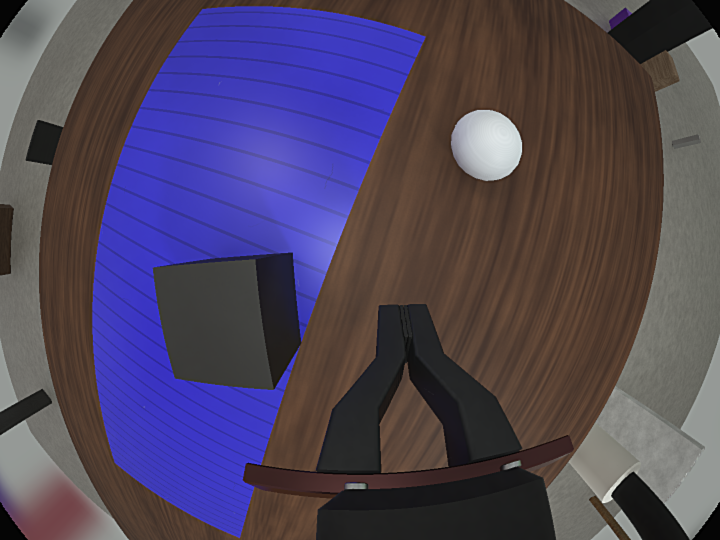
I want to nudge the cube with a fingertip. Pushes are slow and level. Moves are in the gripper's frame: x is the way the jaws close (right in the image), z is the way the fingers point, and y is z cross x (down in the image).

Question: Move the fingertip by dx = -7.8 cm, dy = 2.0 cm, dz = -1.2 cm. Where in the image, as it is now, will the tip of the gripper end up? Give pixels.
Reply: [230, 364]

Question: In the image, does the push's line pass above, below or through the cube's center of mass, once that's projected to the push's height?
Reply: Below it

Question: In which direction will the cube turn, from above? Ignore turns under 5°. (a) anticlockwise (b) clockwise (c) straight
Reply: b

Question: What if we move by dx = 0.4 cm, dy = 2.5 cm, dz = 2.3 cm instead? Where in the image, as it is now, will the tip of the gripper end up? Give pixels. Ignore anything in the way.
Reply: [399, 319]

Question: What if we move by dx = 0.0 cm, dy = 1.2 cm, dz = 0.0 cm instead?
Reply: [398, 337]

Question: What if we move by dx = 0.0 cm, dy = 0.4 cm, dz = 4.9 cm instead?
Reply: [390, 260]

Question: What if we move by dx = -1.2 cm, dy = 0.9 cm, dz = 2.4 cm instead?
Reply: [370, 296]

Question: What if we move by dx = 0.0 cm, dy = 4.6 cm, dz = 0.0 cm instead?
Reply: [393, 377]

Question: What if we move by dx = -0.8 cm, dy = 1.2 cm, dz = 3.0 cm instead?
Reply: [378, 294]
